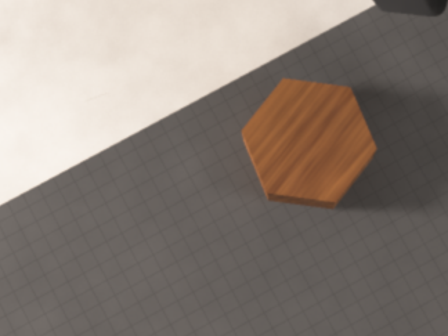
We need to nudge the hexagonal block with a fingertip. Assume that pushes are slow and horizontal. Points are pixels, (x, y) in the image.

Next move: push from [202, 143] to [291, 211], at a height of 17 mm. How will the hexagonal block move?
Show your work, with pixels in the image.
In the image, it goes mostly right.
The center of mass is at [308, 144].
The push's line passes below the center of mass.
Pushing right, below the center of mass, turns it counterclockwise.
Answer: It slides, and turns counterclockwise by about 25° (seen from above).
